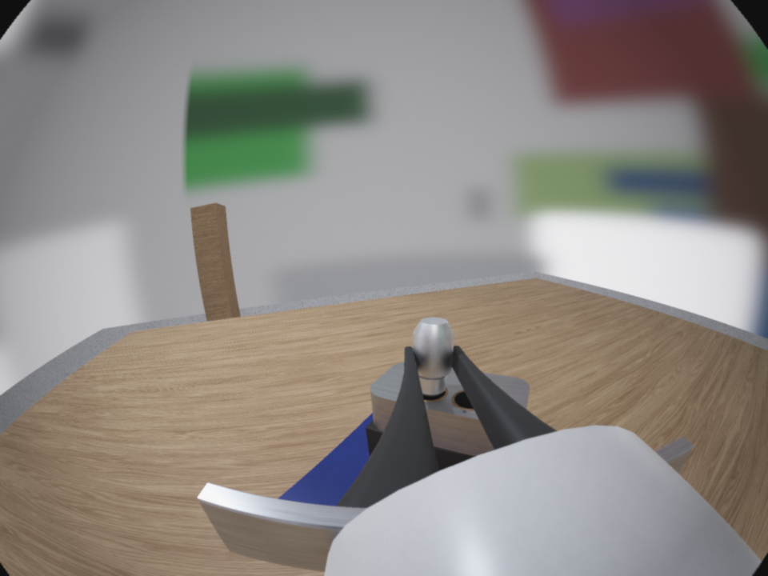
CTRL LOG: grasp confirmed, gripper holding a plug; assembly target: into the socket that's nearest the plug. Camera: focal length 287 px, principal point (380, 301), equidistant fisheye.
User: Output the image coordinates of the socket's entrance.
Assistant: (430, 391)
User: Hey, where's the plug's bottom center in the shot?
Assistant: (430, 391)
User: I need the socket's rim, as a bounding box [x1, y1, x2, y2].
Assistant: [414, 384, 445, 400]
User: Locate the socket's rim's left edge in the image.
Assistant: (414, 392)
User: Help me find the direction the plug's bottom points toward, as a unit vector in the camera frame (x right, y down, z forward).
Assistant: [0.01, 0.98, 0.20]
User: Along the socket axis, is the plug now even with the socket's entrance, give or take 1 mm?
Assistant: Yes
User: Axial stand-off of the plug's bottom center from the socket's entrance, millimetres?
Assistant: 1 mm
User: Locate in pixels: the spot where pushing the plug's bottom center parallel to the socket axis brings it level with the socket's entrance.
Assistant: (430, 392)
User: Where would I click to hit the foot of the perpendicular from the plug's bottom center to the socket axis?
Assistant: (430, 391)
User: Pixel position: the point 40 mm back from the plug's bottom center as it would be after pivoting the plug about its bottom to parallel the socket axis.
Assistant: (429, 324)
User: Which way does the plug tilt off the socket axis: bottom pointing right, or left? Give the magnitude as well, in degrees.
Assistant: Left, 3 degrees
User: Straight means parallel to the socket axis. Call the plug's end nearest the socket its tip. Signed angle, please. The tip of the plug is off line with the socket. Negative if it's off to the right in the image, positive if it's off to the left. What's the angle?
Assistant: 3°
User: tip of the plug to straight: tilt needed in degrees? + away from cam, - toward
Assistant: +3°
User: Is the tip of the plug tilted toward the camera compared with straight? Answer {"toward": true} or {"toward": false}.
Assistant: {"toward": true}
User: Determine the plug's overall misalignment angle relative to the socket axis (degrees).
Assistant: 4 degrees
